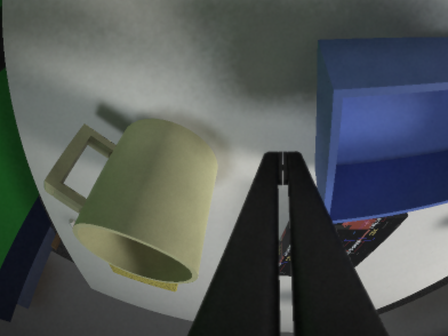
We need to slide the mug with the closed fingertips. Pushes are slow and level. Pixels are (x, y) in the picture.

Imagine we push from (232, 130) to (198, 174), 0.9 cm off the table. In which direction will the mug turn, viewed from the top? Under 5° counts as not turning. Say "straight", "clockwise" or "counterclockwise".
clockwise
